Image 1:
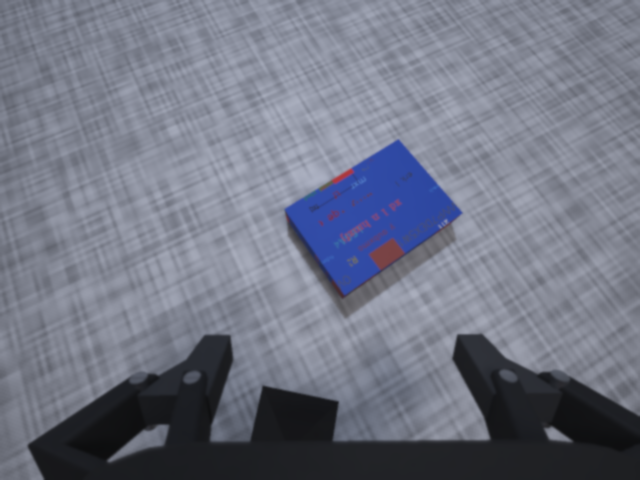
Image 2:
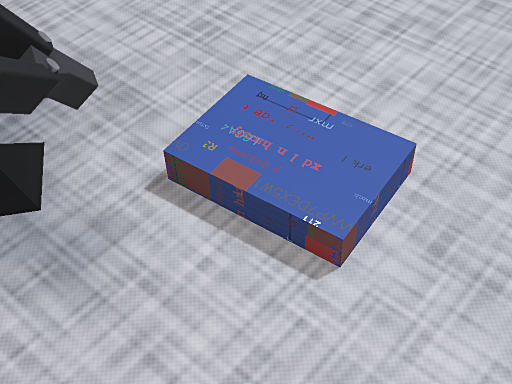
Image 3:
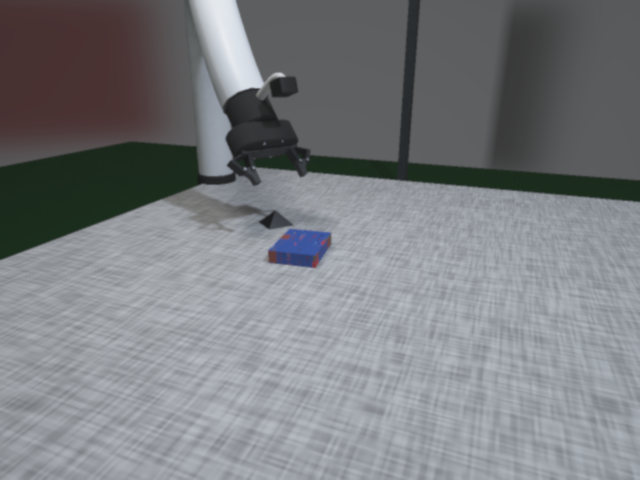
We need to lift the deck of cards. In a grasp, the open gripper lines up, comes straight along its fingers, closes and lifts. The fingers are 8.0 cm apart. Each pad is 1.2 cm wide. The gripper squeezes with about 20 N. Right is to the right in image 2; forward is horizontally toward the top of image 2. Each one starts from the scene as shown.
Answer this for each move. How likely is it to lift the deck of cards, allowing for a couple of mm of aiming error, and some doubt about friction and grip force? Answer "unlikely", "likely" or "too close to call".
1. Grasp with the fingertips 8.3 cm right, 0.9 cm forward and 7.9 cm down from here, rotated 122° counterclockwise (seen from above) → likely
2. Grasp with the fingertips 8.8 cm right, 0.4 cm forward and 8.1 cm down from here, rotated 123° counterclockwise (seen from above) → likely
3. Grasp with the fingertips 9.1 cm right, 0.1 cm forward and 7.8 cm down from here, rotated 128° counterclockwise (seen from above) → likely
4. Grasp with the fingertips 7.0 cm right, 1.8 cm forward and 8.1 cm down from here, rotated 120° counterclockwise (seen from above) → likely
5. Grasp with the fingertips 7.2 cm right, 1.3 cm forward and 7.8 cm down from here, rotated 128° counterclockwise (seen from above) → likely
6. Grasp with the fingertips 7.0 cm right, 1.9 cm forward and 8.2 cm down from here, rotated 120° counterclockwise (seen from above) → likely
